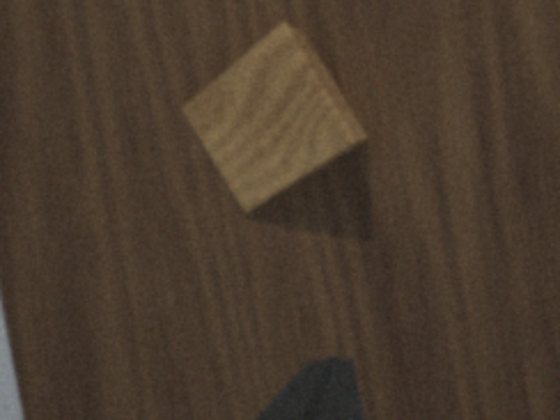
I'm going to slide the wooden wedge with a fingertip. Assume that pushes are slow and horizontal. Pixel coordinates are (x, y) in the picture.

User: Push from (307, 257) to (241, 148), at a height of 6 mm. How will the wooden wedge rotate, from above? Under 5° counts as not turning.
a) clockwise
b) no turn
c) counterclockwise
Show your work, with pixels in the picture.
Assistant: In the picture, it goes mostly up.
The center of mass is at (286, 112).
The push's line passes left of the center of mass.
Pushing up, left of the center of mass, turns it clockwise.
Answer: a
